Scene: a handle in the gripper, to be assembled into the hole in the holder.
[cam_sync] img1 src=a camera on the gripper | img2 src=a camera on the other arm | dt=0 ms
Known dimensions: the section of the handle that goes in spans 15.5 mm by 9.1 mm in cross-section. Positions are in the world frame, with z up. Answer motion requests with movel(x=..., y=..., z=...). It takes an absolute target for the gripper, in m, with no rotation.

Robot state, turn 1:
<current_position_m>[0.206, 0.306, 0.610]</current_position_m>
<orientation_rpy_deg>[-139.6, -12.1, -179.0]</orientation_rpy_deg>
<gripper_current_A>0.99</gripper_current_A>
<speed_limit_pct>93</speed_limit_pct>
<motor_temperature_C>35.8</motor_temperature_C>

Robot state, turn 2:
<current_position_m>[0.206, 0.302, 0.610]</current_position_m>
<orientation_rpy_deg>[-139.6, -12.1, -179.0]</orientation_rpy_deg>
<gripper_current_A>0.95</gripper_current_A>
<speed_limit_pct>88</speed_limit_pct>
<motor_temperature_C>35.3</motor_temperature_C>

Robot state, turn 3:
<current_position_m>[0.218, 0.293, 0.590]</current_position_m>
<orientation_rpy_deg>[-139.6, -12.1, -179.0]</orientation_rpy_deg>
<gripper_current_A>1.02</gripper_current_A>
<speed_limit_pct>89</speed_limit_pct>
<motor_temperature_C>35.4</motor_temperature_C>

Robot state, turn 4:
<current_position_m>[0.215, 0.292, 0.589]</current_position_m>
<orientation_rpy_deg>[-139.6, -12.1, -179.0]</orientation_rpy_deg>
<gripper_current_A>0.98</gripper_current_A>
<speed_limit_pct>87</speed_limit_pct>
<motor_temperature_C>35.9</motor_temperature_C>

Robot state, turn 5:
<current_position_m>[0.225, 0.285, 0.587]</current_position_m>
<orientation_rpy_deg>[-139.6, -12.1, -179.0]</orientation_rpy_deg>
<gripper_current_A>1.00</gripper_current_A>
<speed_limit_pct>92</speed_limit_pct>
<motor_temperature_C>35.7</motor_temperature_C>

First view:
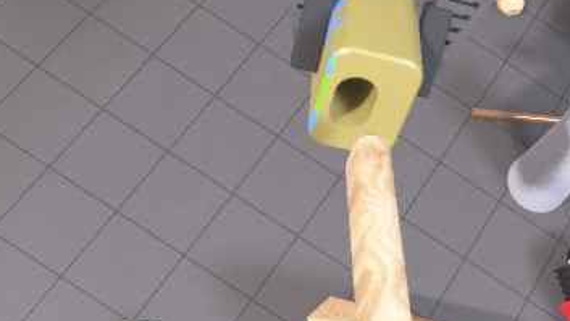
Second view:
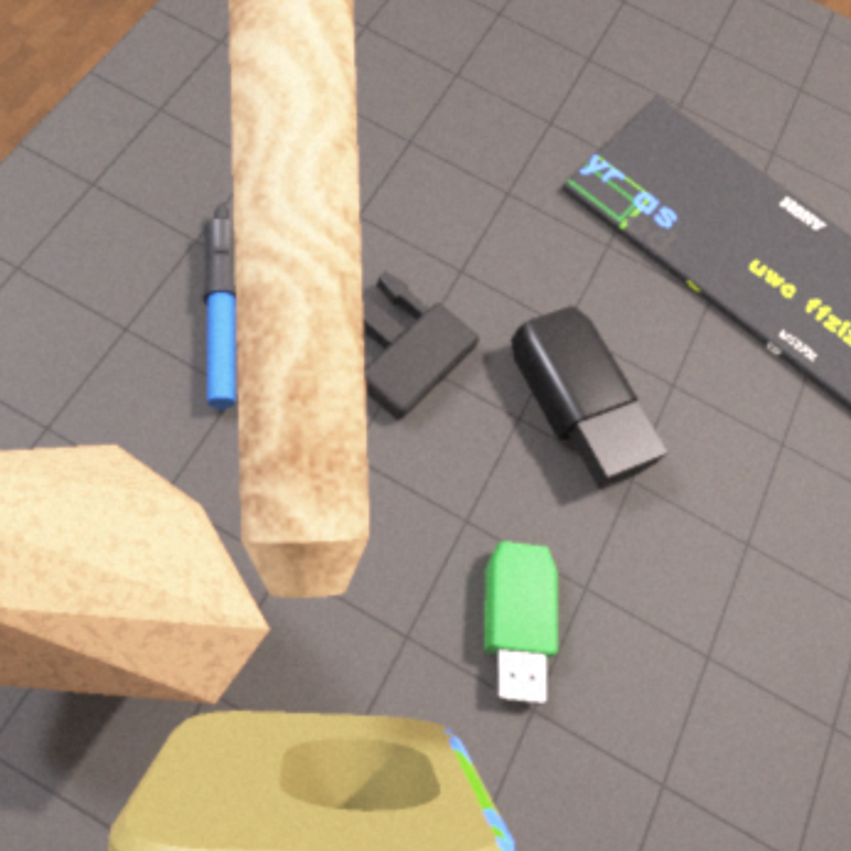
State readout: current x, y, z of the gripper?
[0.225, 0.285, 0.587]

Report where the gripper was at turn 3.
[0.218, 0.293, 0.590]
